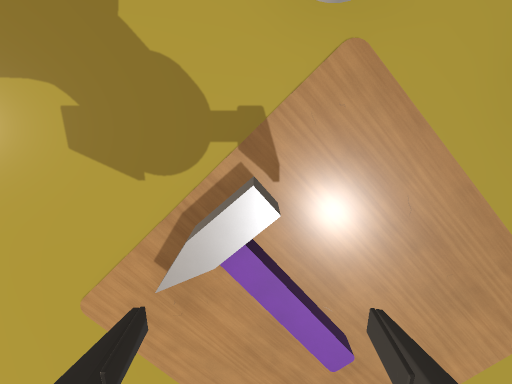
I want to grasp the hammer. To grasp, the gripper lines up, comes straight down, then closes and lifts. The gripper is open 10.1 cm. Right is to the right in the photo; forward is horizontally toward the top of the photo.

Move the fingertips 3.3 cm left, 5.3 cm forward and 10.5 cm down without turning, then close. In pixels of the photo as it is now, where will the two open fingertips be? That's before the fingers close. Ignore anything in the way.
[151, 163] and [279, 163]

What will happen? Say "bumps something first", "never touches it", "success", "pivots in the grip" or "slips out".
never touches it
